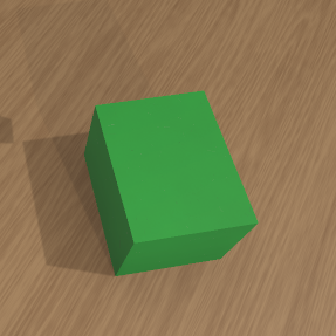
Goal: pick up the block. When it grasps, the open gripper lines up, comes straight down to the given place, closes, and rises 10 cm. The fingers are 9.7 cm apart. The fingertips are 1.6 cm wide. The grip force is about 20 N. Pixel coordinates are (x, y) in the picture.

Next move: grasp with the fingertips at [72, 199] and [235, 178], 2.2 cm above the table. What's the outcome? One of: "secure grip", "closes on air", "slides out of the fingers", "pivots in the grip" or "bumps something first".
secure grip
